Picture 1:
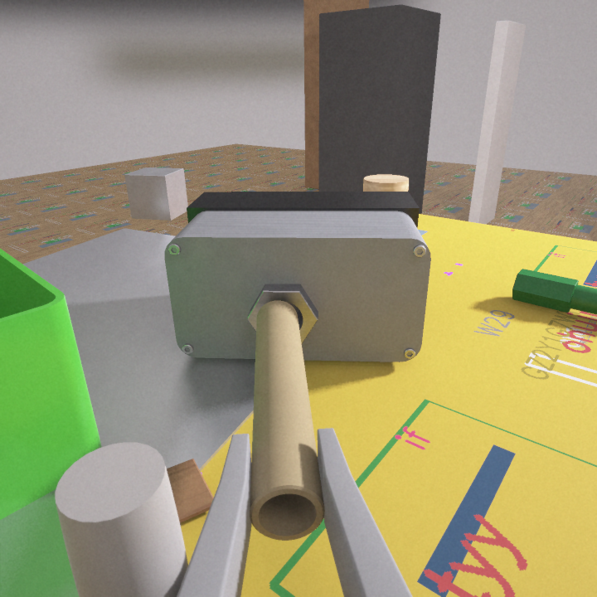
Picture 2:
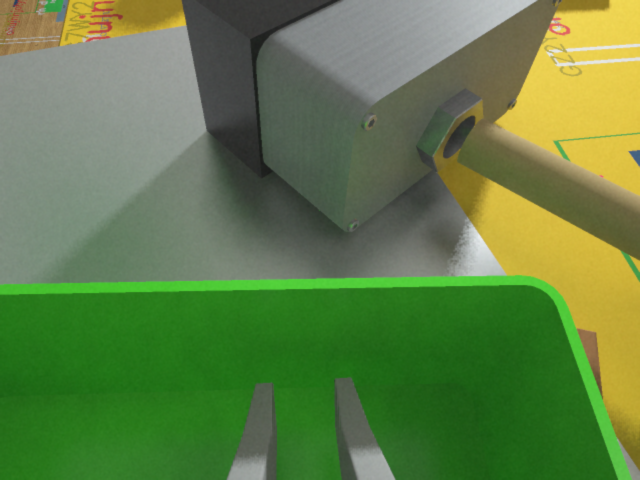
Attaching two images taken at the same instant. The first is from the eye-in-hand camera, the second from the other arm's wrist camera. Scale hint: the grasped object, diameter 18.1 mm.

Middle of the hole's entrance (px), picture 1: (282, 319)
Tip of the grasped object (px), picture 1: (277, 319)
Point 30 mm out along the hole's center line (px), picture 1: (275, 354)
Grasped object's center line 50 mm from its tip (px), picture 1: (280, 384)
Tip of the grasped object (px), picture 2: (470, 141)
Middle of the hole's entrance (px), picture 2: (459, 137)
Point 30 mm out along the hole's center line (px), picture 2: (525, 181)
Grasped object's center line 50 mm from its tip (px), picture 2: (600, 208)
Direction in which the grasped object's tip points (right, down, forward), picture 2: [-0.77, -0.53, 0.35]
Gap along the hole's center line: 5.5 mm
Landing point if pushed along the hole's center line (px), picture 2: (459, 133)
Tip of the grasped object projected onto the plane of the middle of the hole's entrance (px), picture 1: (278, 313)

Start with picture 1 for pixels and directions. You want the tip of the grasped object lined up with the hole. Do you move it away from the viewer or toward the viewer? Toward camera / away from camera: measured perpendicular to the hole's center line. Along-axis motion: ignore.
Away

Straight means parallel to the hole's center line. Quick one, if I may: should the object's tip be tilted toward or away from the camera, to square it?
Toward

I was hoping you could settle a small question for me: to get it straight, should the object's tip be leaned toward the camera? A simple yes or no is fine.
Yes

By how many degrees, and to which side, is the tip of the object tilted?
7° to the left

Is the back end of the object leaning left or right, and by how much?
Right, 7°

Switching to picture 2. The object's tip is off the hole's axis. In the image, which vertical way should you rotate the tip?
Up

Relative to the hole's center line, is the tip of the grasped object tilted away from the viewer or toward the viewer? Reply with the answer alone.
Toward
